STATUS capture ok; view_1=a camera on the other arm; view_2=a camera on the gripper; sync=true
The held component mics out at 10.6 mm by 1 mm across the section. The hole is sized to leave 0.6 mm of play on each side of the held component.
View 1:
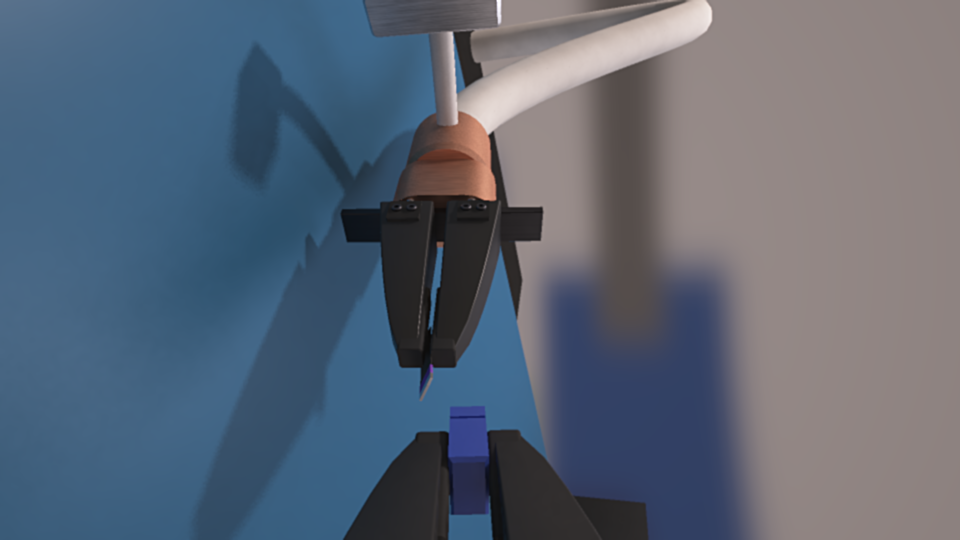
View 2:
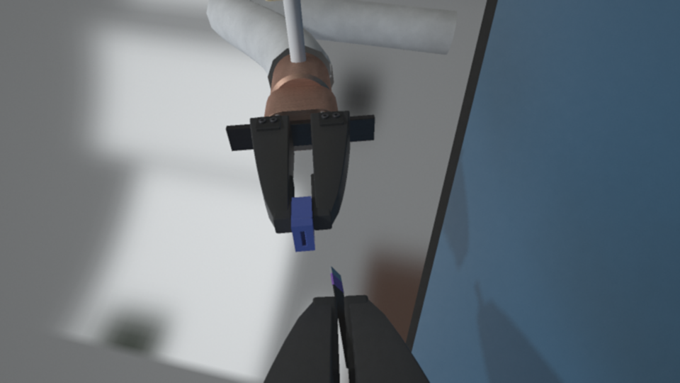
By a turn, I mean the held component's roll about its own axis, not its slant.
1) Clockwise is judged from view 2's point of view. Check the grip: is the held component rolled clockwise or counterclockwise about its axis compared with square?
Counterclockwise
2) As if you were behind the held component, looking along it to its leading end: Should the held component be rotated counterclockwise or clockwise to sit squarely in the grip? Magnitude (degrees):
Clockwise, 26°
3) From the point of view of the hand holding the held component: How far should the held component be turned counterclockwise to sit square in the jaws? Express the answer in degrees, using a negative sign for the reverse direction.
-26
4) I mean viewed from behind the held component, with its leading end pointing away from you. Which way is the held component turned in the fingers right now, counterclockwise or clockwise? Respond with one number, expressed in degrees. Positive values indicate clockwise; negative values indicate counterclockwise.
-26
